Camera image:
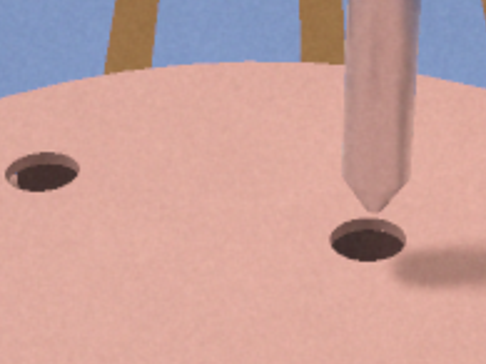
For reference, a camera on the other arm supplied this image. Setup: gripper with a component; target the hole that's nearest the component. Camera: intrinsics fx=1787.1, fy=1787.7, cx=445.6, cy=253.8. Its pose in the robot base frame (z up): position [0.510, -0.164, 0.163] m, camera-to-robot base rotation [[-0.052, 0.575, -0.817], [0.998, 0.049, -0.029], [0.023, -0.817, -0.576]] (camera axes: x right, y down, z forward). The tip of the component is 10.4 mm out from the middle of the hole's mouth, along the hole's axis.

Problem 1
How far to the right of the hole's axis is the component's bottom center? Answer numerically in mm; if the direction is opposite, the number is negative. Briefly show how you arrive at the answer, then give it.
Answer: Bottom at (374, 208), hole at (368, 239)
Gap along the axis ≈ 10.4 mm
Pushed straight in, it lands at (374, 270)
Its miss has a component of 6.1 px right
Scale that way ≈ 7.08 px/mm
Offset = 6.1 / 7.08 = 0.9 mm
So: 0.9
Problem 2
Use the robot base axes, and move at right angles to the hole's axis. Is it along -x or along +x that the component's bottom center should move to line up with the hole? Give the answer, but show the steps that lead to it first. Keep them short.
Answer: Move right ≈ -0.9 mm, along [-0.09, 1.00, 0.00]
Move to the far side ≈ 7.7 mm, along [-1.00, -0.09, 0.00]
x: -0.9 × -0.09 + 7.7 × -1.0 = -7.6 mm
So: -x
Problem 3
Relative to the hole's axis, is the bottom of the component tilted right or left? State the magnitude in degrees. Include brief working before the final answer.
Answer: Bottom at (374, 208)
20 mm back along its center line: (380, 78)
If it were straight, that would be at (374, 80)
The difference has a component of 6.4 px right
At about 7.7 px/mm, that's 6.4 / 7.7 = 0.8 mm
Its upper end leans asin(0.8 / 20) = 2° that way, so its bottom points left
So: 2 degrees left
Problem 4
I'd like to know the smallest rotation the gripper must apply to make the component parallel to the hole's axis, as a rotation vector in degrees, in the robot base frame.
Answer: [2, 1, 0]
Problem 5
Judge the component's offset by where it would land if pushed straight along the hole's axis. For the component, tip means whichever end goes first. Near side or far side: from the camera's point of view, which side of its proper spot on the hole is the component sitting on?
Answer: Near side
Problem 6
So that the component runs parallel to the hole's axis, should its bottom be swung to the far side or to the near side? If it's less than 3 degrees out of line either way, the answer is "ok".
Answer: ok
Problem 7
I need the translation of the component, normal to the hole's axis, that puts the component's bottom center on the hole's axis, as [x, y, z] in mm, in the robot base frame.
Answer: [-7.6, -1.5, 0.0]
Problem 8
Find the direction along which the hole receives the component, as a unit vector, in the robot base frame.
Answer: [0.00, 0.00, -1.00]
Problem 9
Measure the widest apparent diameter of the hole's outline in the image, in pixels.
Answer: 77
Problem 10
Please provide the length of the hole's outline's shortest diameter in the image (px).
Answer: 44
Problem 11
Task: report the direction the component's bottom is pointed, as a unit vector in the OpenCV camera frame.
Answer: [-0.06, 0.83, 0.56]
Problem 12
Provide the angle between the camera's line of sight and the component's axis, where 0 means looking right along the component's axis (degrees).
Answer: 58
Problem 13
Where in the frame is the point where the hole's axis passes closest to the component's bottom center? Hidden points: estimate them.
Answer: (367, 177)
